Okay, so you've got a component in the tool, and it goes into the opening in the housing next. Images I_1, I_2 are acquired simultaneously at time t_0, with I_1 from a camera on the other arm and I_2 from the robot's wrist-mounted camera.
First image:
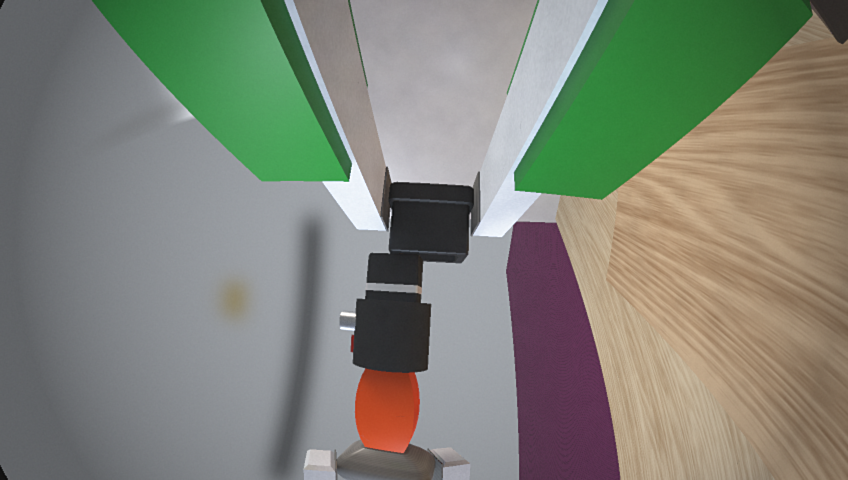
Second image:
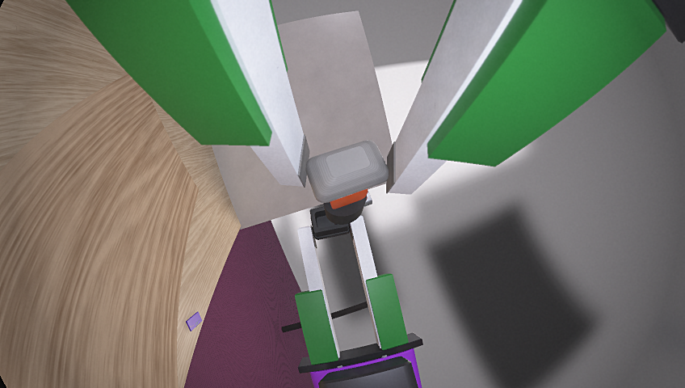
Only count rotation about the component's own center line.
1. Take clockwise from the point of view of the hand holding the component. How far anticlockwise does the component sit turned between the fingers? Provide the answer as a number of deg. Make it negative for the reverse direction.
24.8

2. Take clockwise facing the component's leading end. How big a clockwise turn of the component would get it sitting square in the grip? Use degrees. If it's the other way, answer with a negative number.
-24.8
